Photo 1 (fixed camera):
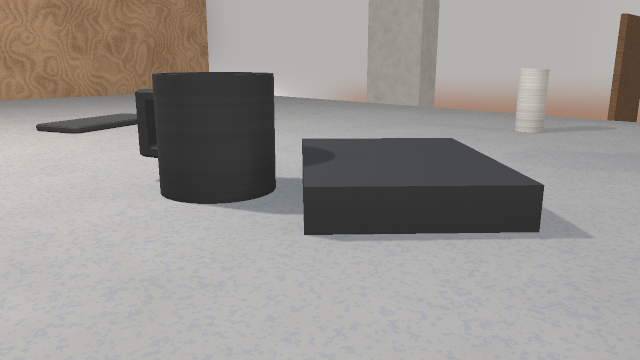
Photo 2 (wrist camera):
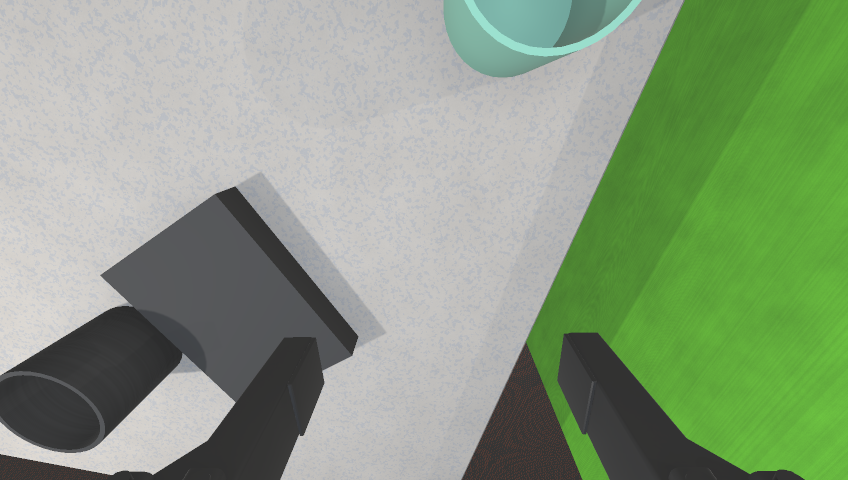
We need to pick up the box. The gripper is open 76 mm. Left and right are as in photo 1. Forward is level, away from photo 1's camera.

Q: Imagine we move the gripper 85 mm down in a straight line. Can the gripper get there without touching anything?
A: Yes
